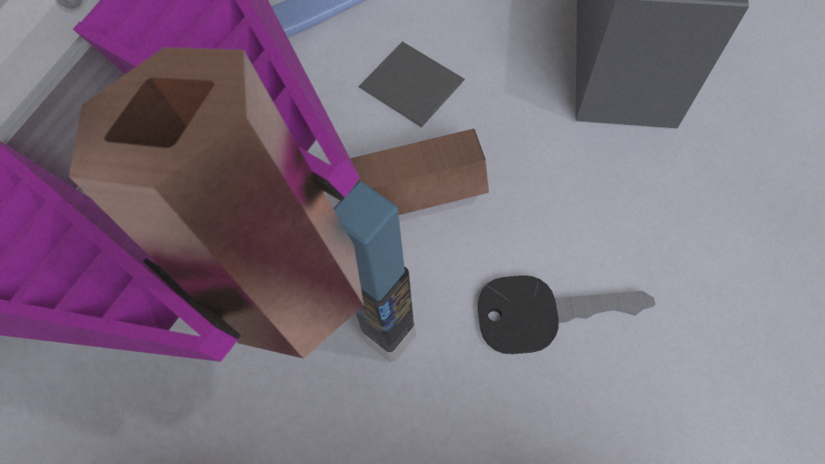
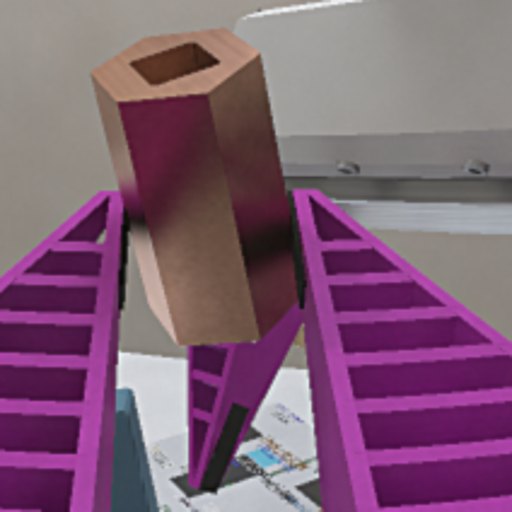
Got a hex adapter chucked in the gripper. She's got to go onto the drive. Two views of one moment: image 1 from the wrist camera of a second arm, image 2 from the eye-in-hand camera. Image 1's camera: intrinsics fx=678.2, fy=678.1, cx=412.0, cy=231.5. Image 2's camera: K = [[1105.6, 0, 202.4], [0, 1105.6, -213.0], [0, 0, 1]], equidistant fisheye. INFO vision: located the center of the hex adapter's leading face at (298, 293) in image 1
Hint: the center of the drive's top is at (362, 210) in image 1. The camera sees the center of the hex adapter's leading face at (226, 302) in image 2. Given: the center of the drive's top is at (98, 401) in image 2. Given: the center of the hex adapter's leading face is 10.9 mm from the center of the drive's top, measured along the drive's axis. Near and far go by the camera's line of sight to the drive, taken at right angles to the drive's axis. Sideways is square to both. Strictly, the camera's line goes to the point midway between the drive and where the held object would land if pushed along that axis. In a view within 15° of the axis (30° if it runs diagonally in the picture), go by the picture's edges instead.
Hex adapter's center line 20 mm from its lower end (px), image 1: (240, 217)
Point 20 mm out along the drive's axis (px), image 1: (349, 153)
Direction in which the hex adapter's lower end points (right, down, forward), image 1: [0.25, 0.57, 0.78]
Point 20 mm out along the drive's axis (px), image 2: (71, 276)
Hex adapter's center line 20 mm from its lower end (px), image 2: (201, 190)
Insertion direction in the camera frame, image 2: [0.17, 0.98, -0.12]
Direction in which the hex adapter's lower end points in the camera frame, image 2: [0.18, 0.97, 0.17]
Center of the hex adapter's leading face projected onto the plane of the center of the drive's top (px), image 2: (238, 368)
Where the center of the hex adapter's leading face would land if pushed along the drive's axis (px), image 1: (309, 315)
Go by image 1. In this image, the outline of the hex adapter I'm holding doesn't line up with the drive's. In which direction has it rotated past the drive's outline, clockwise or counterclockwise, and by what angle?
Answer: Counterclockwise, 21°.
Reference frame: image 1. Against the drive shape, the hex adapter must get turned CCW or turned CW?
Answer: CW
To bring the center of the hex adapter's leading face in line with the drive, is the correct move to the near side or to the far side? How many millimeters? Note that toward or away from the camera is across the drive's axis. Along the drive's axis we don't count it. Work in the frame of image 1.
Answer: 15.5 mm to the far side
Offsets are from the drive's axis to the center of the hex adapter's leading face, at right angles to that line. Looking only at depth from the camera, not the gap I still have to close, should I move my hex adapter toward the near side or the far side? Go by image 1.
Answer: Toward the far side.
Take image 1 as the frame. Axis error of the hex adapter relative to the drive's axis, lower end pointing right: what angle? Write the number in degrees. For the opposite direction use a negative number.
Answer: +8
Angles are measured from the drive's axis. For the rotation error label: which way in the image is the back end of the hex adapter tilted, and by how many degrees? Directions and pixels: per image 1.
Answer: Left, 8°
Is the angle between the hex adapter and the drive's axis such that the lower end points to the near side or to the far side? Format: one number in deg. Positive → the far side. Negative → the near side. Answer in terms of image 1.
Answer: -15
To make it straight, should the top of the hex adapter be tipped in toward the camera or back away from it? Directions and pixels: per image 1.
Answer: It should be tipped 15 degrees in toward the camera.
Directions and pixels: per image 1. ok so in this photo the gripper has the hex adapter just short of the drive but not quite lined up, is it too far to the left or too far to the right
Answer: too far to the left
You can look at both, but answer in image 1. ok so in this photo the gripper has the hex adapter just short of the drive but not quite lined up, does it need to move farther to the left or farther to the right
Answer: farther to the right
